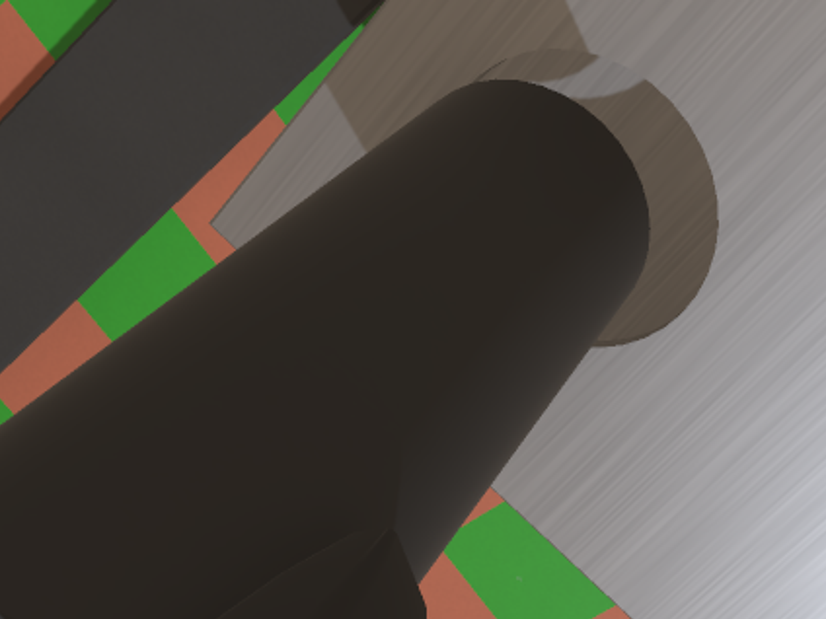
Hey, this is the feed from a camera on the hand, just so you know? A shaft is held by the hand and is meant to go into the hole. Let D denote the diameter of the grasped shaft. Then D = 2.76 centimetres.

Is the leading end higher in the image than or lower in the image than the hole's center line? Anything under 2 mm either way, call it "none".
none
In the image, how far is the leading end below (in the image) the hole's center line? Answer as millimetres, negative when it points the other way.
0.6
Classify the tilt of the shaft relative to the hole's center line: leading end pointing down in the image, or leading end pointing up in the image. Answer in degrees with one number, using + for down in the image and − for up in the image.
-5
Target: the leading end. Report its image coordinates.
[525, 211]
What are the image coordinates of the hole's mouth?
[576, 204]
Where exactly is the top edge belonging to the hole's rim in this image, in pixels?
[558, 48]
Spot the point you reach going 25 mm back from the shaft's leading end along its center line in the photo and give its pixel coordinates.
[444, 294]
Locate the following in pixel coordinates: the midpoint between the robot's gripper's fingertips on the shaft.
[196, 585]
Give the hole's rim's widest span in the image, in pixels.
312
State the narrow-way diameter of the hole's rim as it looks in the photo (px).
268
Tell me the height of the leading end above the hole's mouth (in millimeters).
1.5
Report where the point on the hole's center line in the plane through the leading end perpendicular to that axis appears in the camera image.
[572, 207]
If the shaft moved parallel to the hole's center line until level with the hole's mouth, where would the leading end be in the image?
[529, 208]
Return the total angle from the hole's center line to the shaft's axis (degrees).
5
